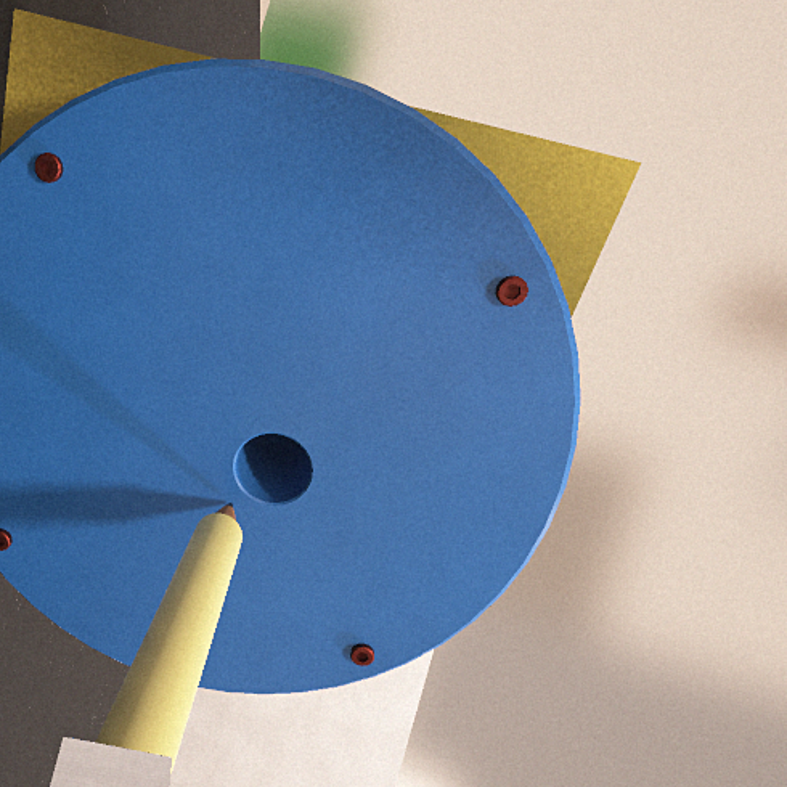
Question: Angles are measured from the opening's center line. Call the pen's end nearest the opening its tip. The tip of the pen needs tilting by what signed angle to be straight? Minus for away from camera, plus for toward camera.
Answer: +5°
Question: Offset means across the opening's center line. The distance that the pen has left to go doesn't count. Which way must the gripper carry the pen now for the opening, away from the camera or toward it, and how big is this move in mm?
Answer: Toward the camera, 10 mm.
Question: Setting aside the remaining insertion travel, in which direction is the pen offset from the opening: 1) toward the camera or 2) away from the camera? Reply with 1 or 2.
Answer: 2
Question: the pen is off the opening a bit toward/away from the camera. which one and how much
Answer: away, 10 mm
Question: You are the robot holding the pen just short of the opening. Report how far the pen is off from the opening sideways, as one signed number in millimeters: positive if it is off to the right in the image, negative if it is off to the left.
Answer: -6 mm
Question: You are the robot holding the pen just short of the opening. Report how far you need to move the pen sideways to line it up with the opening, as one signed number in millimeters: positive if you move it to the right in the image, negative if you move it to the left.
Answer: +6 mm
